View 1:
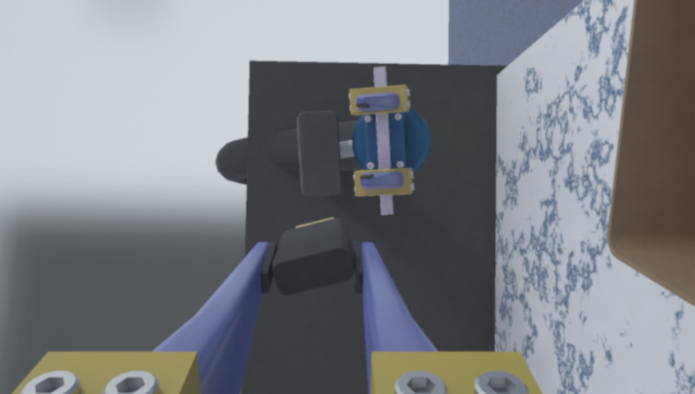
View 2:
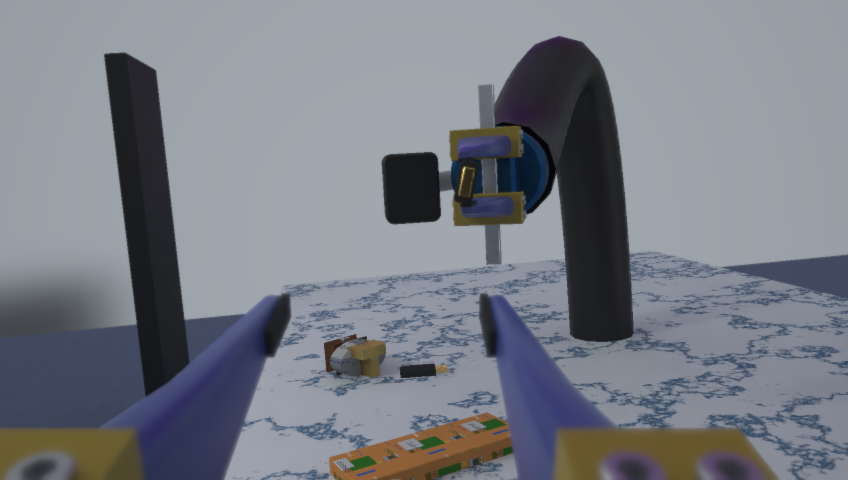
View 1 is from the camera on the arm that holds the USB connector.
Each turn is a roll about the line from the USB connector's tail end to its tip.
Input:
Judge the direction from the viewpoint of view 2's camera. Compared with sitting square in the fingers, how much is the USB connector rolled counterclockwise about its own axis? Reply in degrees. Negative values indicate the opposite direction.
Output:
-14
